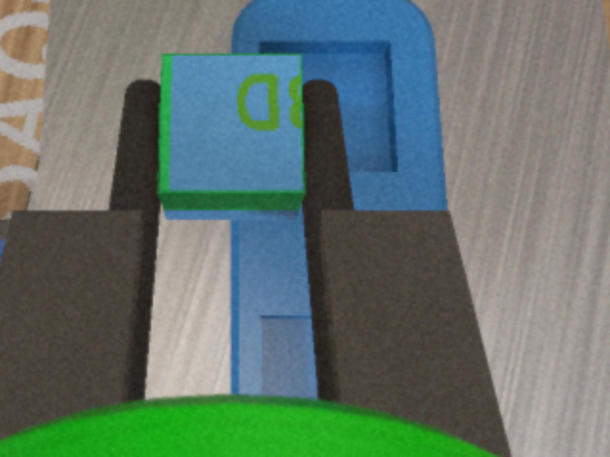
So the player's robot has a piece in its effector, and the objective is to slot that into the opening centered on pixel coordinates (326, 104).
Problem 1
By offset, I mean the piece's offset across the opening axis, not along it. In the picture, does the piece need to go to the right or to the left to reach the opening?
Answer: It needs to go to the right.
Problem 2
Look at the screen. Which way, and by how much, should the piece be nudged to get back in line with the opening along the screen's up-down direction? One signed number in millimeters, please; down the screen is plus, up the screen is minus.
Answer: -10.8 mm
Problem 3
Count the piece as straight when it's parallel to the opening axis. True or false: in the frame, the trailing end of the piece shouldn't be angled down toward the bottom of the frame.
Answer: False
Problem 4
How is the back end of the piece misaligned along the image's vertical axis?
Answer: Tilted up
